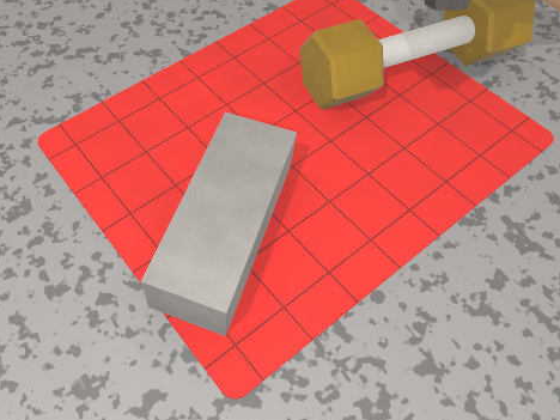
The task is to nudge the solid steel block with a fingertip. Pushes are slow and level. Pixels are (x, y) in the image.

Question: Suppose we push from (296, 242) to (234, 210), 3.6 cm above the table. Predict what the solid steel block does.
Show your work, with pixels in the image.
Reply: In the image, it goes mostly left.
The center of mass is at (225, 216). Projected to the push's height, it's at (225, 205).
The push's line passes through the center of mass.
Pushing left, through the center of mass, slides it with almost no turn.
Answer: It slides along with almost no turn.
